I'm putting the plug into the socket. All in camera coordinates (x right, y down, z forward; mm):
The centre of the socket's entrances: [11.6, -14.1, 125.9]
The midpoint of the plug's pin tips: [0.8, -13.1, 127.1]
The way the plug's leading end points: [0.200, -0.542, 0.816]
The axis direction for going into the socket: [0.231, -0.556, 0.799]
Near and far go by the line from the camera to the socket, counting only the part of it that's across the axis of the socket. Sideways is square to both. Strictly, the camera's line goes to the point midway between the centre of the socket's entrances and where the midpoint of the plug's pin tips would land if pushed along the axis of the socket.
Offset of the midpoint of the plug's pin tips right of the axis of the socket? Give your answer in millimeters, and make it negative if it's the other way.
-9.6
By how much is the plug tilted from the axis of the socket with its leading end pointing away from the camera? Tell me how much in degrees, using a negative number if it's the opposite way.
+1.7
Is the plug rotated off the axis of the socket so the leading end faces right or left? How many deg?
Left, 1.3°
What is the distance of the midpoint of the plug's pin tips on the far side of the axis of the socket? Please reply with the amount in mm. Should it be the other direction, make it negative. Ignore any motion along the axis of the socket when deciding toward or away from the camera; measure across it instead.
+4.6
